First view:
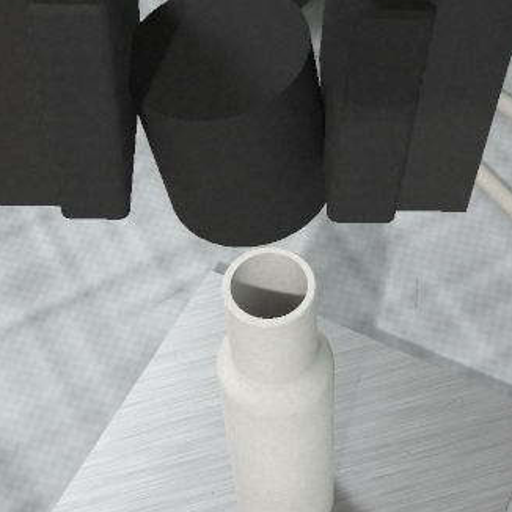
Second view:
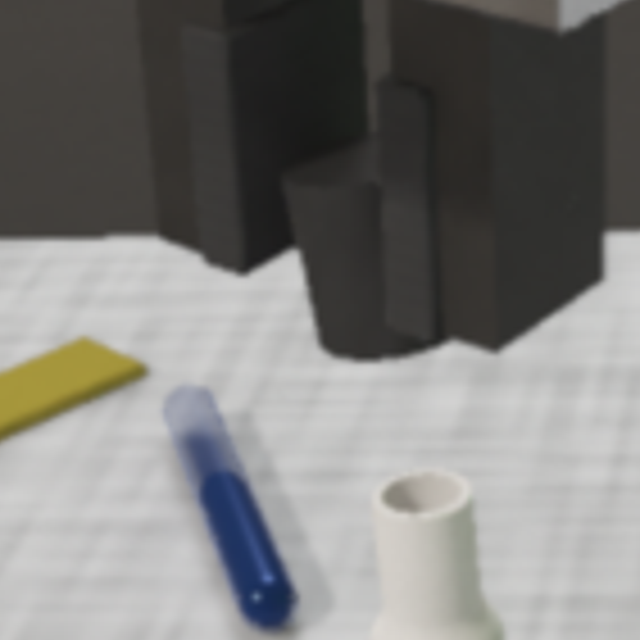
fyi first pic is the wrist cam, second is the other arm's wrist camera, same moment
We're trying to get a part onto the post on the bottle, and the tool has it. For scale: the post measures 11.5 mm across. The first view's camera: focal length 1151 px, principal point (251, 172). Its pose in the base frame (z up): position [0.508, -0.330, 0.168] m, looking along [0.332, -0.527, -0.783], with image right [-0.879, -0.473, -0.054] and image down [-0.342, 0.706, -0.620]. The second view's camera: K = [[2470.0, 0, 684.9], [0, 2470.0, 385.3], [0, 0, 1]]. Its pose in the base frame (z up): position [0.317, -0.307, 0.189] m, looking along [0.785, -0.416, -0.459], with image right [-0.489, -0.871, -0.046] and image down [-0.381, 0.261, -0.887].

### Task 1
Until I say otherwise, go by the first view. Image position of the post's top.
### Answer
(268, 285)

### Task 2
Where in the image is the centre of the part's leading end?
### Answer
(252, 180)

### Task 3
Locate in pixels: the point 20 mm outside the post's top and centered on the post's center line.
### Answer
(261, 183)

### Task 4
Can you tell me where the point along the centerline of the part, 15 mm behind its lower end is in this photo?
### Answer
(225, 85)

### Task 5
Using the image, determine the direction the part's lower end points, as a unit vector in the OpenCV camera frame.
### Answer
[0.17, 0.62, 0.77]

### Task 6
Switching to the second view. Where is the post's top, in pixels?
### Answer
(421, 493)

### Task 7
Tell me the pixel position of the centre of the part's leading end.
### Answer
(398, 330)

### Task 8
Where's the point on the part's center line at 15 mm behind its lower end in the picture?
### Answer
(373, 203)

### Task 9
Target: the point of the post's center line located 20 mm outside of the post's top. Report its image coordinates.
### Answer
(404, 335)

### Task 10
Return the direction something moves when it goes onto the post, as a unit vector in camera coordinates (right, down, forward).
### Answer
[0.05, 0.89, 0.46]

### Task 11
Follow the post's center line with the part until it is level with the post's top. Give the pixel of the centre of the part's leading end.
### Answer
(416, 490)

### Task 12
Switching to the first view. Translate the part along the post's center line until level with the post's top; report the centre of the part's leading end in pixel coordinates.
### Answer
(261, 283)

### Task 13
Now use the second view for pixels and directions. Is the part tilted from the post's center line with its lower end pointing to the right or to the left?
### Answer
Right

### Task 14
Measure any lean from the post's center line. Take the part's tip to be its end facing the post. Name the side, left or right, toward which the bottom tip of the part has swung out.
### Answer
right

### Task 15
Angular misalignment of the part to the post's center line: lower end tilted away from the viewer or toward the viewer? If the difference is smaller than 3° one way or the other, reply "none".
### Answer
Toward

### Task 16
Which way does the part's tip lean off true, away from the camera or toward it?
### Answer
Toward

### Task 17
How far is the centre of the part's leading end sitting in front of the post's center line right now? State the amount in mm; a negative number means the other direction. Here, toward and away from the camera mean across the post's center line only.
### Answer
-0.9

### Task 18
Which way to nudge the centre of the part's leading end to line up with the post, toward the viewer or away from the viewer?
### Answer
Toward
